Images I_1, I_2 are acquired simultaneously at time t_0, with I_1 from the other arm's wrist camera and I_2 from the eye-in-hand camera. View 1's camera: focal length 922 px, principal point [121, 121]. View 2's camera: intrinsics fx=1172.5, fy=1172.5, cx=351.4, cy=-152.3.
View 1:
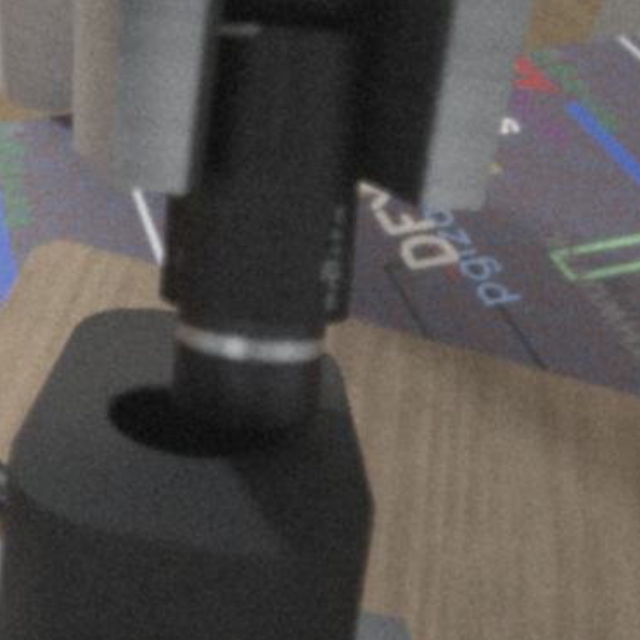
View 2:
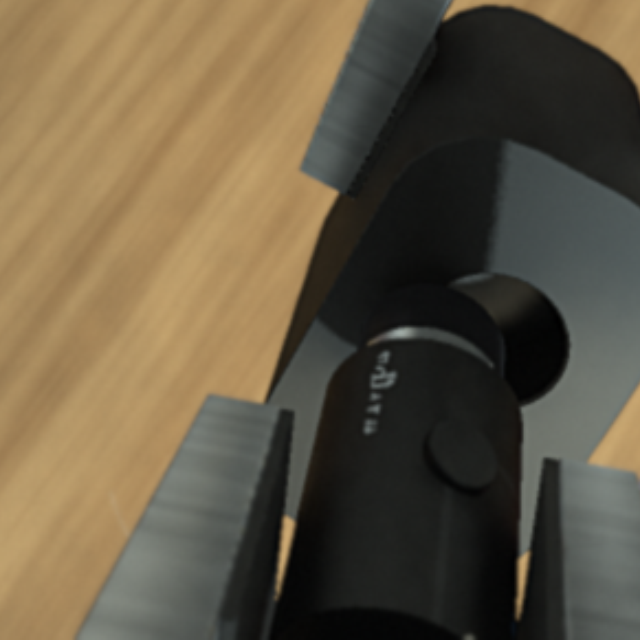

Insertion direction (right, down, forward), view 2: [0.14, -0.20, 0.97]
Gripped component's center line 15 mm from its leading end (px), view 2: [411, 500]
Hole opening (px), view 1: [184, 418]
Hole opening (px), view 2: [492, 342]
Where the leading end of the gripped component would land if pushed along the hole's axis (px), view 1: [242, 417]
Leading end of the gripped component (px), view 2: [432, 340]
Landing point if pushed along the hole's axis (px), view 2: [433, 333]
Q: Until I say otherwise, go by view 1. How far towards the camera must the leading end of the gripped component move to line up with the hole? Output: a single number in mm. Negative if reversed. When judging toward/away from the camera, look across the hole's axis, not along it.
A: 1.9
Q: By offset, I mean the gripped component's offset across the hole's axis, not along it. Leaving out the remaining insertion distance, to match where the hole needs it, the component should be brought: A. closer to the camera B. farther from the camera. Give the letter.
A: A
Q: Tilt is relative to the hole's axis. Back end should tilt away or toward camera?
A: toward
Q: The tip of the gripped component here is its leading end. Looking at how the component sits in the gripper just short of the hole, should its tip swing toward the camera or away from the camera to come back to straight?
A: Its tip should swing 8° away from the camera.
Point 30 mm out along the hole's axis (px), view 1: [234, 24]
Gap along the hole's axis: 0.9 mm
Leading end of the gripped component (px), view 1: [243, 406]
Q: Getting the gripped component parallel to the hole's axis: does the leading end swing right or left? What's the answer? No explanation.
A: Left
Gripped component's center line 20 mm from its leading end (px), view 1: [265, 148]
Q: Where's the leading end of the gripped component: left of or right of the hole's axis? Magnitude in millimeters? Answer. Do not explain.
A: 4.3 mm right
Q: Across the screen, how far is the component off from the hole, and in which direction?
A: 4.3 mm to the right
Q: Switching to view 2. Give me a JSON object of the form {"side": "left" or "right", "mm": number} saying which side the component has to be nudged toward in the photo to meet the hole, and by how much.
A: {"side": "right", "mm": 4.7}
